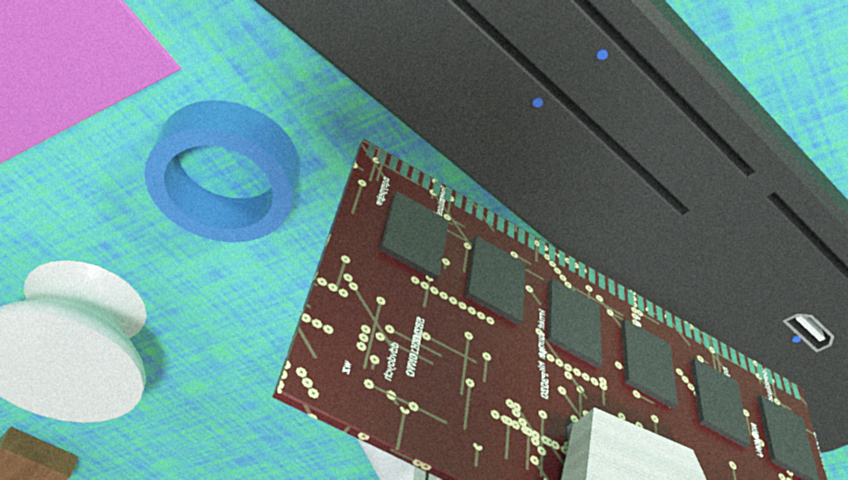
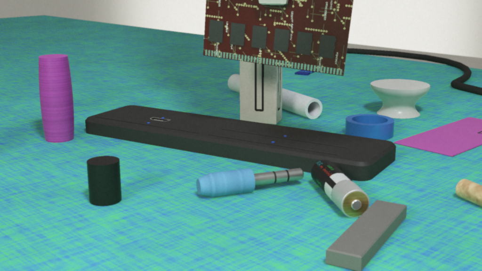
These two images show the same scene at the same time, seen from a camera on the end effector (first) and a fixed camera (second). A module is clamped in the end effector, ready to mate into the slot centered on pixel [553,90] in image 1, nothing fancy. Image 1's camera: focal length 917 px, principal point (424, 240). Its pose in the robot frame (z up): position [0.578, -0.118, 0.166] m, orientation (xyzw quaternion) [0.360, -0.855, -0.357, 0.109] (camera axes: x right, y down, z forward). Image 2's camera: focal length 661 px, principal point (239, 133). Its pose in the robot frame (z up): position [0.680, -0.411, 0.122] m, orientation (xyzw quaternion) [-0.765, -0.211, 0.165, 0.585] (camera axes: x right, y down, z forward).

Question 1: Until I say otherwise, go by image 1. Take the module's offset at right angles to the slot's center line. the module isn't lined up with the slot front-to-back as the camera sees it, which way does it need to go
forward, toward the camera
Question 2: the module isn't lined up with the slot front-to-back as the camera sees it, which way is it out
back, away from the camera
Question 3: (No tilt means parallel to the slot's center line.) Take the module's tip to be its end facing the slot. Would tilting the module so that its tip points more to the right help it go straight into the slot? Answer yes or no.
no
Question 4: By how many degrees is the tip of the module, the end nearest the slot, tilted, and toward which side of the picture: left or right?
2° to the right
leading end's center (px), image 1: (594, 273)
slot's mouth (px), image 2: (282, 137)
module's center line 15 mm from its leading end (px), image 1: (596, 334)
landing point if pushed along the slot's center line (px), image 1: (580, 112)
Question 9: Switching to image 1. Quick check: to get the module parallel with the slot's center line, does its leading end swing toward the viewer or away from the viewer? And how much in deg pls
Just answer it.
toward, 7 degrees
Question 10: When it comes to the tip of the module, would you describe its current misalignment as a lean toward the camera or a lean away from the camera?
Away
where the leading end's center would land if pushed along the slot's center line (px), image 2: (271, 136)
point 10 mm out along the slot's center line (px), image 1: (554, 120)
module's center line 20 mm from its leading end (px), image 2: (274, 33)
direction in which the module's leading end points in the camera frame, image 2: [-0.07, 0.93, 0.35]
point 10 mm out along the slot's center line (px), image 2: (282, 122)
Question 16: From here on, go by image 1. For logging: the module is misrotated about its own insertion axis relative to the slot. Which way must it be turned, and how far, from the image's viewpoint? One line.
clockwise 14 degrees
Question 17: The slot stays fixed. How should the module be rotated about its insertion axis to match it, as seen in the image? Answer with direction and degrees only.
clockwise 14 degrees
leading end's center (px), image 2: (271, 65)
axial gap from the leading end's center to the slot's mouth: 46 mm
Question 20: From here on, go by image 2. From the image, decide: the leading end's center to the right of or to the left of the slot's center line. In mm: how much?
left, 7 mm
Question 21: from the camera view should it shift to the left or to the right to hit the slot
to the right
